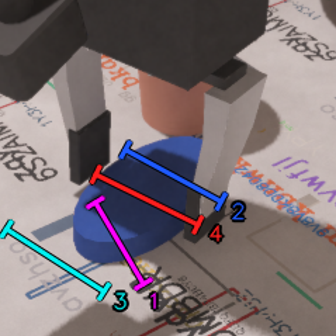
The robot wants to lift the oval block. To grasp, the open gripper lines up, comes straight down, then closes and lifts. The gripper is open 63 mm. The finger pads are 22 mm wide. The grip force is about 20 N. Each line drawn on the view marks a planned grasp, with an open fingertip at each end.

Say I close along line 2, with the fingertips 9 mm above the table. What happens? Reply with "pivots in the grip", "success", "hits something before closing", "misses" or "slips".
success
